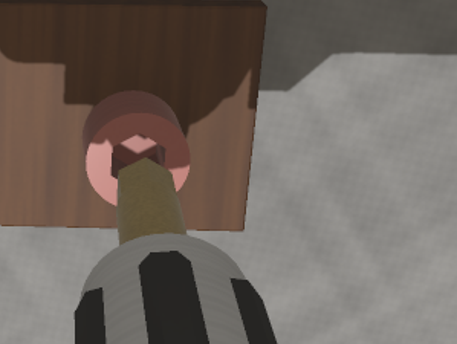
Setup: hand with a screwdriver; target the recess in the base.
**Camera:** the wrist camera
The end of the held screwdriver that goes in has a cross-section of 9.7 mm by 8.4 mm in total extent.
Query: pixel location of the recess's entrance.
[138, 162]
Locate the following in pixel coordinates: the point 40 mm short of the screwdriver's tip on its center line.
[164, 310]
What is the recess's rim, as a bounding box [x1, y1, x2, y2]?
[110, 134, 165, 188]
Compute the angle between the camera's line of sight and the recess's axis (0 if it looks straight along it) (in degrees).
22°
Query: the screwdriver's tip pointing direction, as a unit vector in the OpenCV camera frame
[0.09, -0.39, 0.92]
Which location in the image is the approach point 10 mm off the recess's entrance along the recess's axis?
[144, 184]
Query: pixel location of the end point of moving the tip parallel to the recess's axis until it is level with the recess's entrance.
[137, 161]
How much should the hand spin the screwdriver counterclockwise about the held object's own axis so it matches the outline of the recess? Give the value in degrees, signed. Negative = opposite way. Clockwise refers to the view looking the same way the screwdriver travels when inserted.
0
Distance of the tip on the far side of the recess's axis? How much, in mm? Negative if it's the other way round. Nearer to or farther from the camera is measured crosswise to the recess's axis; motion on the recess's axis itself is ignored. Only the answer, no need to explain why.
-0.1
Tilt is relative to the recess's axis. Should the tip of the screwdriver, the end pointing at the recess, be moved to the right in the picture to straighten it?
No
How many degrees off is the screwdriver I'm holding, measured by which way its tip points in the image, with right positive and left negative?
3°
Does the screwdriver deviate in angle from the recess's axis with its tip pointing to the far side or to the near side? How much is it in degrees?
near side, 1°
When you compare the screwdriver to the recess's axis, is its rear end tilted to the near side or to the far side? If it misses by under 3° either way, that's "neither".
neither
